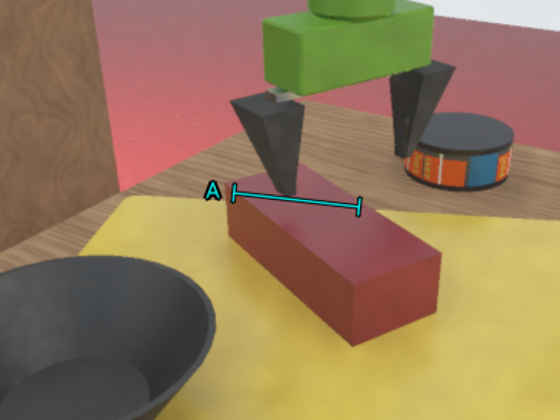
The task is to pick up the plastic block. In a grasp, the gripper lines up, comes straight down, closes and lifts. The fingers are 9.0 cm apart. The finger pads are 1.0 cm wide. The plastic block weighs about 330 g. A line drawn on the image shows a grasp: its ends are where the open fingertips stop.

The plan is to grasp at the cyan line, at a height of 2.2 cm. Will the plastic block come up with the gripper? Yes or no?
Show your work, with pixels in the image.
Open fingertips: (233, 193) and (359, 206)
Way in: clear.
The fingers overlap it by 1.9 cm from their tips.
They meet a corner or a slope.
That's too steep for friction to hold.
Answer: No
